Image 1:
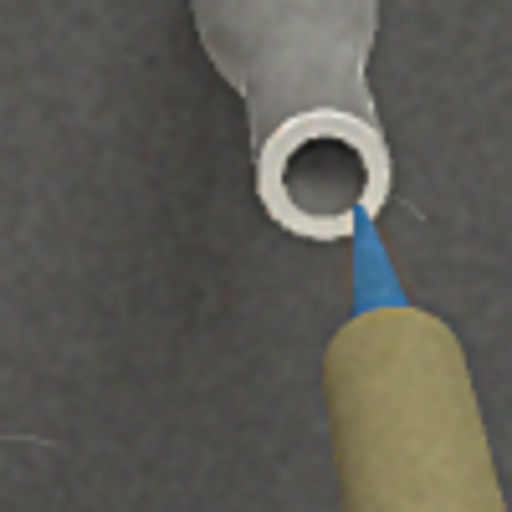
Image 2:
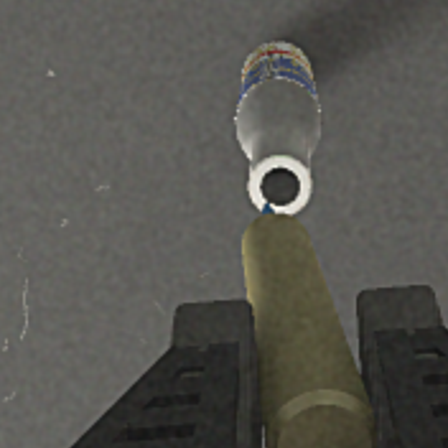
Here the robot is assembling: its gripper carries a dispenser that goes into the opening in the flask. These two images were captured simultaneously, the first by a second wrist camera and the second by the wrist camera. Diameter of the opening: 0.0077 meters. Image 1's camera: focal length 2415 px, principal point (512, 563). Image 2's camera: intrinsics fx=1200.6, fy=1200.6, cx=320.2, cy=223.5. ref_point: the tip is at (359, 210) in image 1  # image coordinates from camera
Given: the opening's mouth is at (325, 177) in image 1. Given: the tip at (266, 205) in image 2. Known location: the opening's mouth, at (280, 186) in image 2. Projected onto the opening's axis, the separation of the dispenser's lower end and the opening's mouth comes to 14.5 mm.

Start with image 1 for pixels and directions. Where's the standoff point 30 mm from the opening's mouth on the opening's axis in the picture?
(352, 296)
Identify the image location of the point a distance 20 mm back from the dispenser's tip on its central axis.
(380, 312)
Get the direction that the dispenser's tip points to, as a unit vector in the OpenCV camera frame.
[-0.14, -0.51, 0.85]
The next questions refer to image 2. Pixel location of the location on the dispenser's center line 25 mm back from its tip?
(274, 237)
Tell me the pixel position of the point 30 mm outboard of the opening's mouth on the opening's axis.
(281, 229)
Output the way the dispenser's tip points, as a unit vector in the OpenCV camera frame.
[-0.09, -0.22, 0.97]
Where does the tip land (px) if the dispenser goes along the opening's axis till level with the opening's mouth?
(266, 186)
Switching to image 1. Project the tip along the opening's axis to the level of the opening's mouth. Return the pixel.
(345, 157)
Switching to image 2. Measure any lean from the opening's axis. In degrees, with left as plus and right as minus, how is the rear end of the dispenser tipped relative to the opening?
-3.1°
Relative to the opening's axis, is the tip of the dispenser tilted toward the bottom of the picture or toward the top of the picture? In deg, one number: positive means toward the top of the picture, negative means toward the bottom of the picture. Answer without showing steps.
-2.8
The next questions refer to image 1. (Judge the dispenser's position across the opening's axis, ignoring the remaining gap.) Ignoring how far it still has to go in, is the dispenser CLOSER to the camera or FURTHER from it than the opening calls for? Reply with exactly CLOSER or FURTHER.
CLOSER
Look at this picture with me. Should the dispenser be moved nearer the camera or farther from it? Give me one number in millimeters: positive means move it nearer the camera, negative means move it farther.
-1 mm
